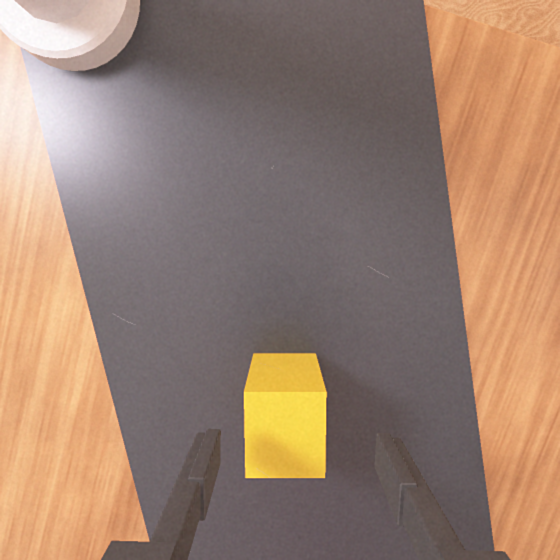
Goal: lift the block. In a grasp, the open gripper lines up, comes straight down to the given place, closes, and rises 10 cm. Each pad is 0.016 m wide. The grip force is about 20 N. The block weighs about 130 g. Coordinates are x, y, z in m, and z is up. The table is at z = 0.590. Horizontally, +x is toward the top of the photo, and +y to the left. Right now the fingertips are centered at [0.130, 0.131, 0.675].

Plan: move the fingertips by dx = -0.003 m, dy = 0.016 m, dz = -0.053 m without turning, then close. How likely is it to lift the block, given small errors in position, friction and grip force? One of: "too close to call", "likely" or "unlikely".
likely

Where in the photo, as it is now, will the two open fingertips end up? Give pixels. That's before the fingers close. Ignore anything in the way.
[210, 402] and [329, 405]

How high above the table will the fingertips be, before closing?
0.032 m

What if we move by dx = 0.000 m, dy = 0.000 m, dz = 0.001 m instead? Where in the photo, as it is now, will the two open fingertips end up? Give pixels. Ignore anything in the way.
[220, 447] and [375, 451]

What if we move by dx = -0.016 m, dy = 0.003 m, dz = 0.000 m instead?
[215, 476] and [367, 480]

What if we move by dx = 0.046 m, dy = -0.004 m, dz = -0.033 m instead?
[236, 337] and [370, 340]

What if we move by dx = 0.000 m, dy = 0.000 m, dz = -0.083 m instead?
[240, 379] and [345, 382]

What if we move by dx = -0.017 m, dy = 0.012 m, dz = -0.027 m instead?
[209, 445] and [341, 449]

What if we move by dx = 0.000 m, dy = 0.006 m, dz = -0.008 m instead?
[212, 437] and [360, 440]

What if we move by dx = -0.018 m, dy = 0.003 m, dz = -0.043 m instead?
[228, 431] and [350, 434]
